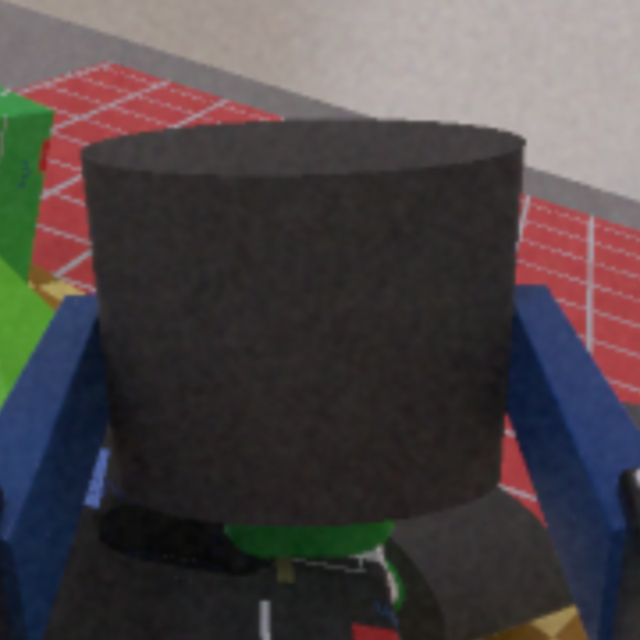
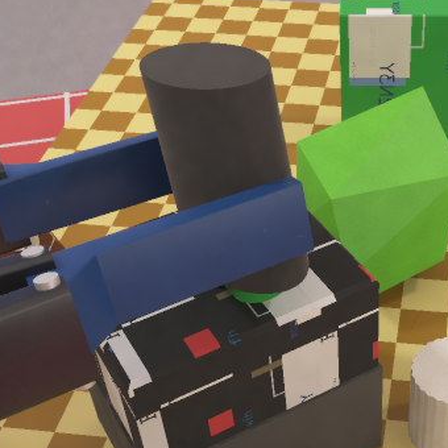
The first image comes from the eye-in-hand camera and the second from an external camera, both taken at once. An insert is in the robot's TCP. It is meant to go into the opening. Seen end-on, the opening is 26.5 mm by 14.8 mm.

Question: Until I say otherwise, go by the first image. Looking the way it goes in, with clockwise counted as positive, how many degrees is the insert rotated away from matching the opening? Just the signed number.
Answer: +3
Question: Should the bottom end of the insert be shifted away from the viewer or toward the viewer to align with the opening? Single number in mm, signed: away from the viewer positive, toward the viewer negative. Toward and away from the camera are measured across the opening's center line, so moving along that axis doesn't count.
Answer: -5.2
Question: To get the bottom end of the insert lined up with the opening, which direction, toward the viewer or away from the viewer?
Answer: Toward
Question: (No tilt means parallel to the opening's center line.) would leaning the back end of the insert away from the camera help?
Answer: yes
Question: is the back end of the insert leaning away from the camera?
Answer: no
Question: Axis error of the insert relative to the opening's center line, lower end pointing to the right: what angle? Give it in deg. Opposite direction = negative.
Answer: +16
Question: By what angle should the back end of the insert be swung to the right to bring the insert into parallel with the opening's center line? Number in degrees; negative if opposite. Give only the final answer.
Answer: +16
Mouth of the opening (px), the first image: (185,534)
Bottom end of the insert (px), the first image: (309,530)
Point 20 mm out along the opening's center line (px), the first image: (213,422)
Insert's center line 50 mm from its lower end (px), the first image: (303,221)
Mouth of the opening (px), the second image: (217,257)
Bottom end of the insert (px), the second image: (252,282)
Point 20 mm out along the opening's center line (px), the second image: (209,201)
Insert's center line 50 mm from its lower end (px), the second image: (211,105)
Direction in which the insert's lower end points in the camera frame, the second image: [0.14, 0.87, 0.48]
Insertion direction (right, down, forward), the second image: [0.00, 0.74, 0.67]
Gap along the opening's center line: 3.5 mm
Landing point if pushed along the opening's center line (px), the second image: (253,292)
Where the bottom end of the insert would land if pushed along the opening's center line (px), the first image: (303,548)
